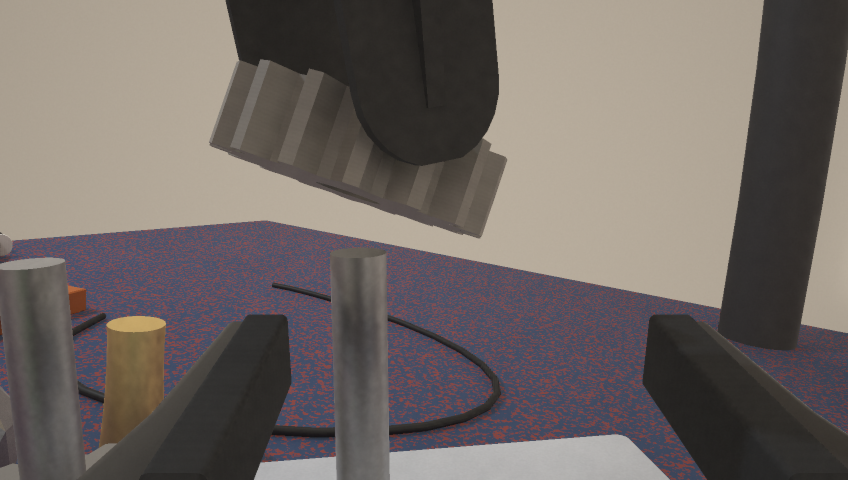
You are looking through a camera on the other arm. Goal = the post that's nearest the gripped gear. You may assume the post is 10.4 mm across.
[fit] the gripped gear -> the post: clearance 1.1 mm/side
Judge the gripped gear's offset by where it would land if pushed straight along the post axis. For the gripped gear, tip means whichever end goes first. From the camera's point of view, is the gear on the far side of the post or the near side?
The far side

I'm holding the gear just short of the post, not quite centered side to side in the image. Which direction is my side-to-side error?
Leftward.

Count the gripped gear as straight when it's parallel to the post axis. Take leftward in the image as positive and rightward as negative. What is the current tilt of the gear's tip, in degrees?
20°

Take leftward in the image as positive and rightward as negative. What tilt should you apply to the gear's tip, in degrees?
-20°

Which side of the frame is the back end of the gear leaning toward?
Right

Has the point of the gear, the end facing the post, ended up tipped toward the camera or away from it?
Toward the camera

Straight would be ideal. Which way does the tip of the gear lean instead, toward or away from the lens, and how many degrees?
Toward the lens, 8°
